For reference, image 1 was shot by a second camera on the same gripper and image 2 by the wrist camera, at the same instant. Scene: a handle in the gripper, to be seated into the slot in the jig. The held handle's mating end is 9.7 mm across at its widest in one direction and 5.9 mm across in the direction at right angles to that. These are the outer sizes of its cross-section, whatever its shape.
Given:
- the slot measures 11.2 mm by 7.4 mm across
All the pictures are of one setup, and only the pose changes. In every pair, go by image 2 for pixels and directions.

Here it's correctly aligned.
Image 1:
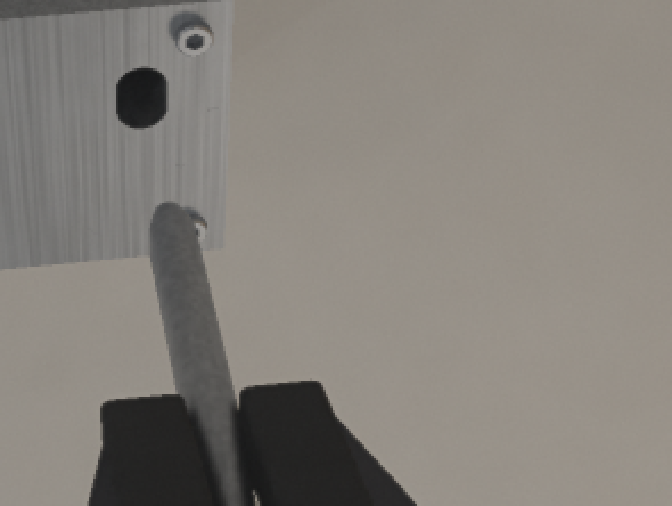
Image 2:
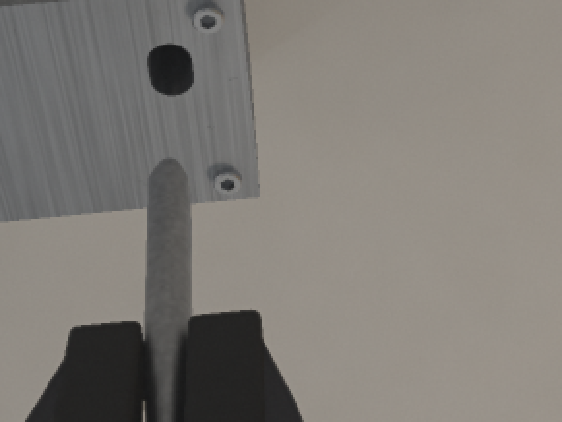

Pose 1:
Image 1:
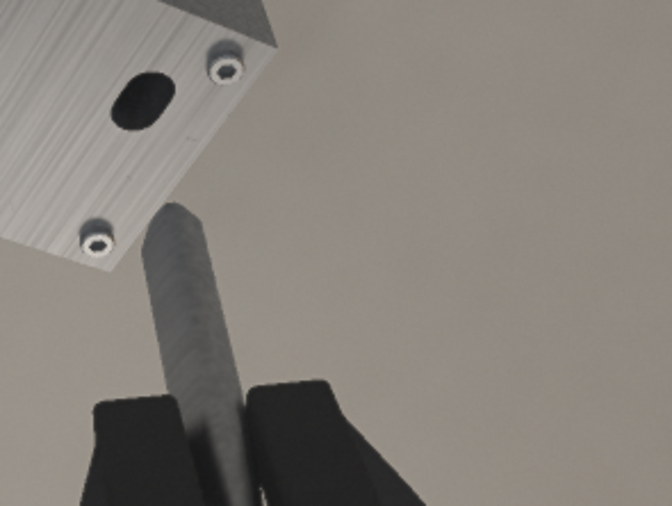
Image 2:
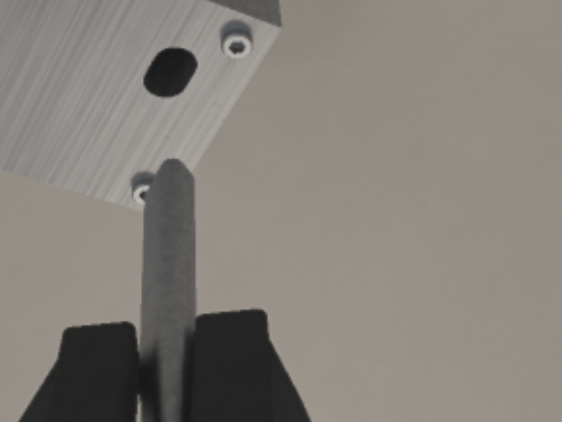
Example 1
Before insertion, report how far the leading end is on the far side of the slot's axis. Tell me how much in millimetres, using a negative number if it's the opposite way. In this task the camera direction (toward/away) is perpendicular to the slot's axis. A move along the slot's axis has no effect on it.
0.4
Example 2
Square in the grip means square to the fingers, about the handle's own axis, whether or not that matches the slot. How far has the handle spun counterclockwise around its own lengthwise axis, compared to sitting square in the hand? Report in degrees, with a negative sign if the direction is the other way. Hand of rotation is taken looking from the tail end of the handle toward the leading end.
-31
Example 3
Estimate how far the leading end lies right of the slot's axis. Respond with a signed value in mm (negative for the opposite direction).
0.0
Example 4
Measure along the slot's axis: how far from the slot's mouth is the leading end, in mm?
23.4 mm

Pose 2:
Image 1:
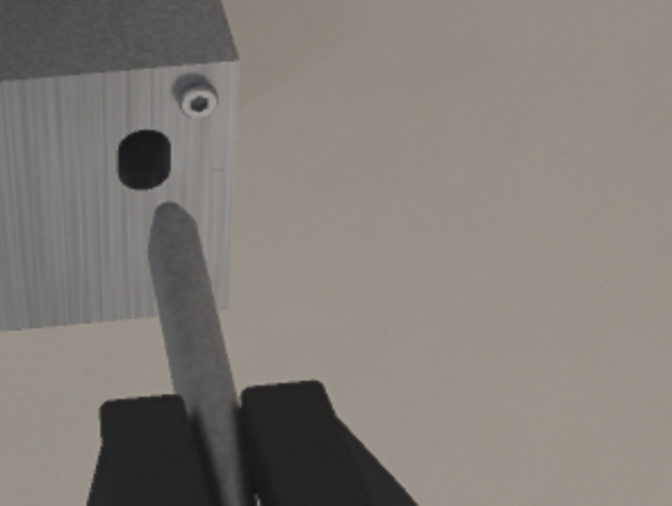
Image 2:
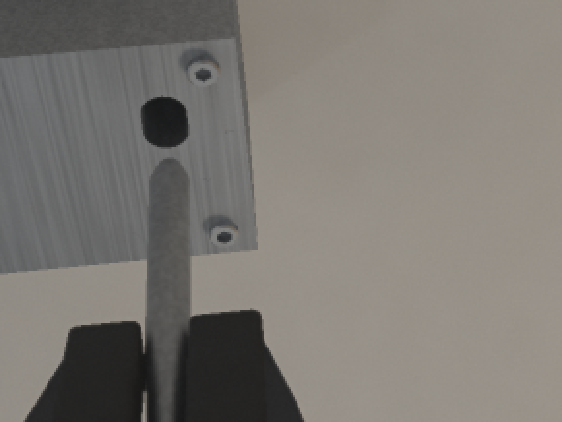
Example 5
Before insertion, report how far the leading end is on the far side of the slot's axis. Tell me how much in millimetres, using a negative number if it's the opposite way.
-2.3
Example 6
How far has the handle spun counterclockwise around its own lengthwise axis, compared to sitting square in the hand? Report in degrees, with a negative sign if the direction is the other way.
-6
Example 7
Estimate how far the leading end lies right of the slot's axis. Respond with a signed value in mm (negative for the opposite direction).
0.8
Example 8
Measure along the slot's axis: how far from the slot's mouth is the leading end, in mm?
13.9 mm

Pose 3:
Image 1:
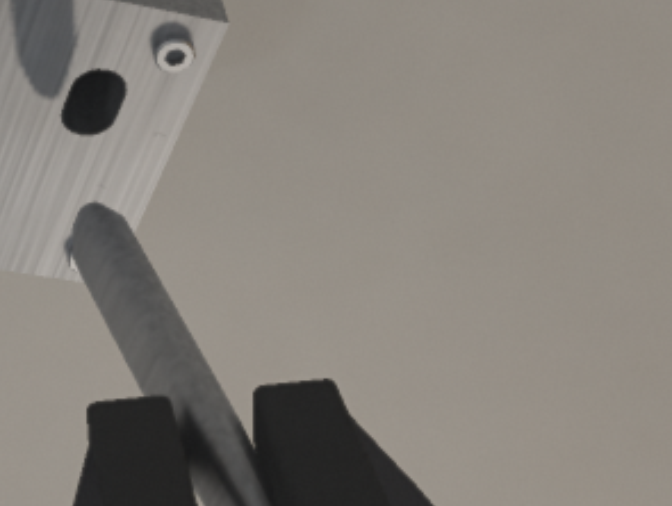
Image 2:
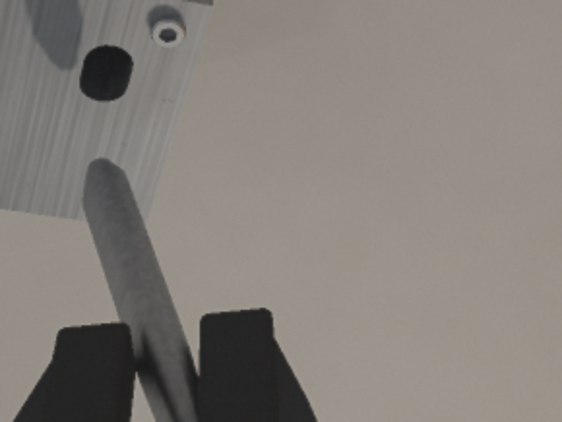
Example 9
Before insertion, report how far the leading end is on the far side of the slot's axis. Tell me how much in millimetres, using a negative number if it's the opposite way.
10.4
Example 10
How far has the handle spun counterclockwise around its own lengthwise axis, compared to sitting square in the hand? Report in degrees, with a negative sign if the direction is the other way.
-20
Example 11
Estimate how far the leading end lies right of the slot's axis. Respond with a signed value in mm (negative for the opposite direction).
-0.2
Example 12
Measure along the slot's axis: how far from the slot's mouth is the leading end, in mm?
10.6 mm

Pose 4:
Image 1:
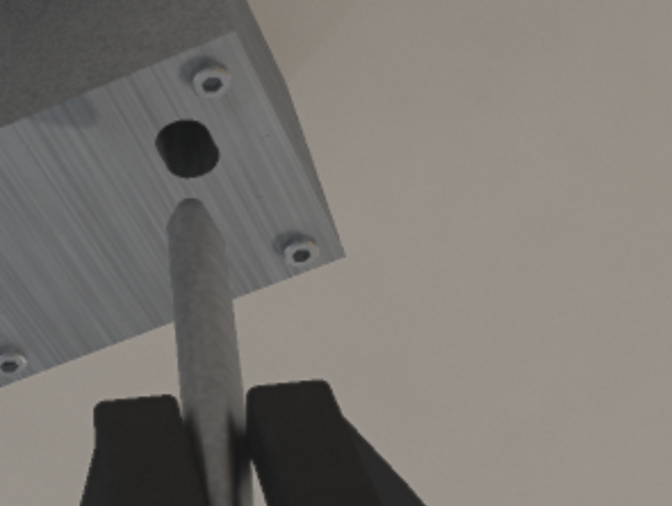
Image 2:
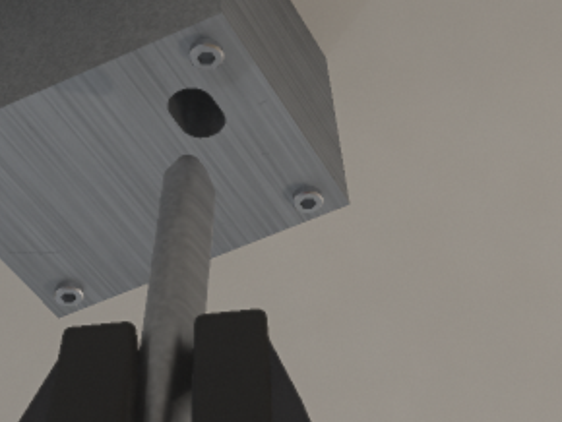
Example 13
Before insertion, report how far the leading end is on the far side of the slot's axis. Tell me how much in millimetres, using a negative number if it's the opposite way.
1.0
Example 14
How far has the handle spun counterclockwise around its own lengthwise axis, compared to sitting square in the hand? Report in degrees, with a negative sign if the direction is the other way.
25
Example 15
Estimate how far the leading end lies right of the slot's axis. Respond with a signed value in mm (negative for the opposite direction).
-1.0
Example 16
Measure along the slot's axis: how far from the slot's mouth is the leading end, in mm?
11.1 mm

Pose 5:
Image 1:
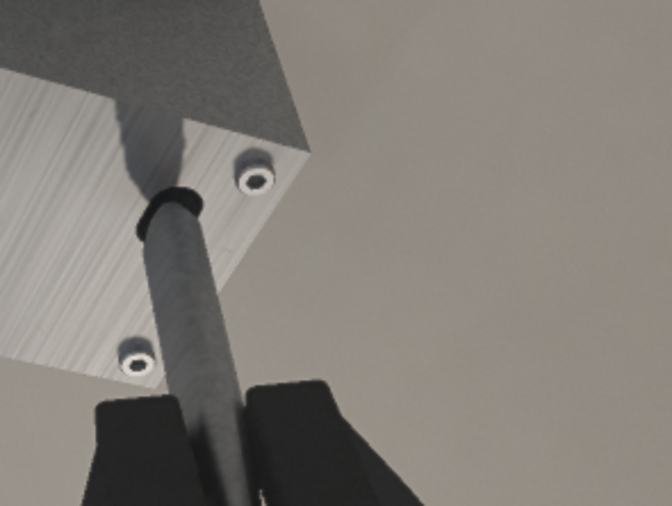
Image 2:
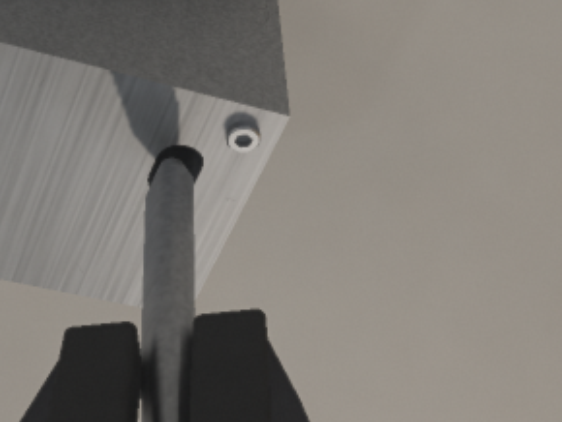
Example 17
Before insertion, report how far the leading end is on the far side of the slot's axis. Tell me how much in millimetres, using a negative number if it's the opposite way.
-2.0
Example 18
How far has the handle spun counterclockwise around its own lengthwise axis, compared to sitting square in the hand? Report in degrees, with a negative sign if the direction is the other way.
-25
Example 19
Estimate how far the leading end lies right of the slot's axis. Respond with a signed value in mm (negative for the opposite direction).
-0.9
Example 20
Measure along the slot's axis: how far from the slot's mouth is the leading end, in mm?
2.3 mm
